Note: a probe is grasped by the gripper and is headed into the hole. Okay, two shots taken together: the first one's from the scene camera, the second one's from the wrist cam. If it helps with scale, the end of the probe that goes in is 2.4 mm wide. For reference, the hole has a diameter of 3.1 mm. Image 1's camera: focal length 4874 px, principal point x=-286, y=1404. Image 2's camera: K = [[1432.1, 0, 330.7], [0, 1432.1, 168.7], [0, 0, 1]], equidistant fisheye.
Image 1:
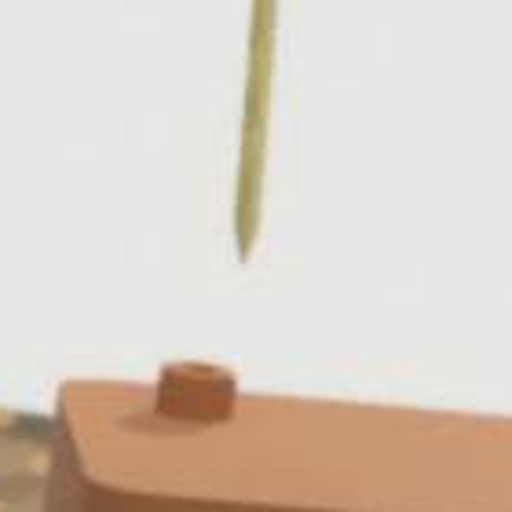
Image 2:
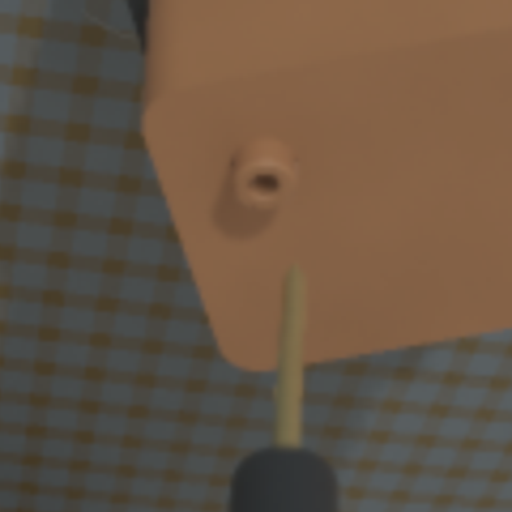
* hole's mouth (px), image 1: x=199, y=368
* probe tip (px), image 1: x=243, y=266
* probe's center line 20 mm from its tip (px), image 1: x=263, y=34
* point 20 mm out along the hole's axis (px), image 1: x=229, y=141
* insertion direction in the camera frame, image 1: [-0.09, 0.91, 0.40]
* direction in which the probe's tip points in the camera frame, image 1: [-0.07, 0.99, 0.12]
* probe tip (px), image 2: x=294, y=264
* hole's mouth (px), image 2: x=264, y=187
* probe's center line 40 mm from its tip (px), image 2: x=284, y=500
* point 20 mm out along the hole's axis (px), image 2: x=270, y=322
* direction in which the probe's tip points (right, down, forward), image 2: [0.00, -0.42, 0.91]
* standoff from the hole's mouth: 9.8 mm
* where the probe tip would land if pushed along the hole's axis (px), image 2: x=290, y=201
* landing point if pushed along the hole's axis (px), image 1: x=228, y=376
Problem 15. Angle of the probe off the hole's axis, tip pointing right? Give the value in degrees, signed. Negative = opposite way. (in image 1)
3
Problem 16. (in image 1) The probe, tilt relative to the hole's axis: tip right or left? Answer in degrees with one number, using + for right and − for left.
3
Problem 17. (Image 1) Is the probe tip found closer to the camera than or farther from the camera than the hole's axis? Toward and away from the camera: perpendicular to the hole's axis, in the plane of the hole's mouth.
closer
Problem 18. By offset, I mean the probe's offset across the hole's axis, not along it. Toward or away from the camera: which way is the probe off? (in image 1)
Toward the camera
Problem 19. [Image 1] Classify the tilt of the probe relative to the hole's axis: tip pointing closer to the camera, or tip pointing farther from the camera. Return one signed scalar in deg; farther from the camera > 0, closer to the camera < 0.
-16
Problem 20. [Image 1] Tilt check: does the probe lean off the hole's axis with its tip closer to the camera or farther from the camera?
closer
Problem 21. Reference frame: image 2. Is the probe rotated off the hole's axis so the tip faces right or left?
right
